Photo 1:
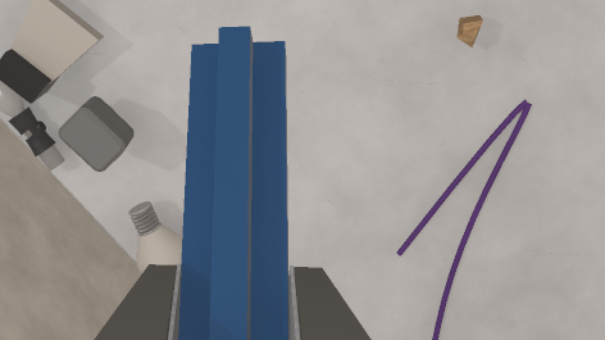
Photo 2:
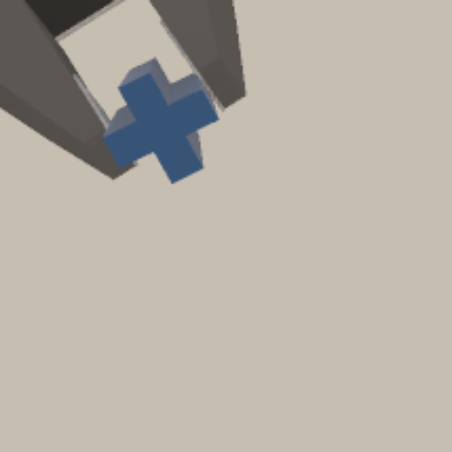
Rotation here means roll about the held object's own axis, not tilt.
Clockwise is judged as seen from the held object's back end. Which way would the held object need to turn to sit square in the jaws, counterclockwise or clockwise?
Clockwise
